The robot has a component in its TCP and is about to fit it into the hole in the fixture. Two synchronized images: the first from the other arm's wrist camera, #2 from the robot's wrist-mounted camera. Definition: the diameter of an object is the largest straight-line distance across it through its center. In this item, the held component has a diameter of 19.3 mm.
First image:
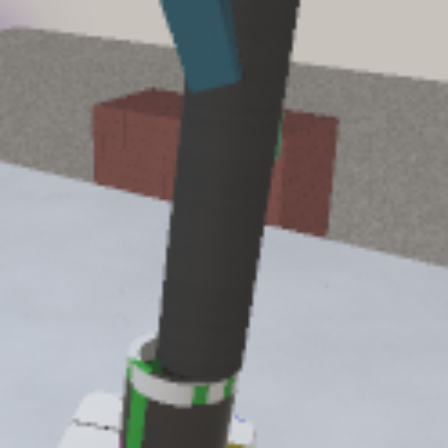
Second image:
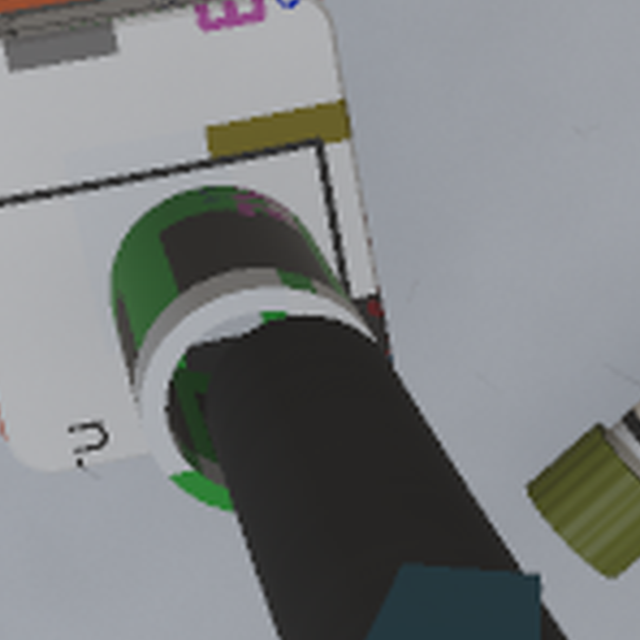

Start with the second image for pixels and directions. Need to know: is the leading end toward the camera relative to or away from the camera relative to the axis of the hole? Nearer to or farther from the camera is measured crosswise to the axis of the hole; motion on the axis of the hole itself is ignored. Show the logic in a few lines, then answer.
The second image: leading end at (302, 404), hole at (267, 404)
The first image: leading end at (199, 358), hole at (184, 356)
Let g be the gap along the axis, d the offset away from the second image's camera, and s the offset to the right in the second image
s ≈ 3.2 mm
In the second image it looks 1.3 mm out along the axis: 0.46 g + 0.89 d - 0.02 s = 1.3
In the first image it looks 0.0 mm out along the axis: 0.89 g - 0.46 d + 0.04 s = 0.0
Solving: g = 0.5 mm, d = 1.3 mm
Answer: Away
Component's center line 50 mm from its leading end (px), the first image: (229, 127)
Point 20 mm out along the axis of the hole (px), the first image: (195, 272)
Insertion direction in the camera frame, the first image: [-0.09, 0.85, 0.52]
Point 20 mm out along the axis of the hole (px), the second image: (309, 499)
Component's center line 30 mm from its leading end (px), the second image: (369, 546)
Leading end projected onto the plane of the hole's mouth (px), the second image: (301, 402)
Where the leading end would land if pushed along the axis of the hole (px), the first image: (198, 360)
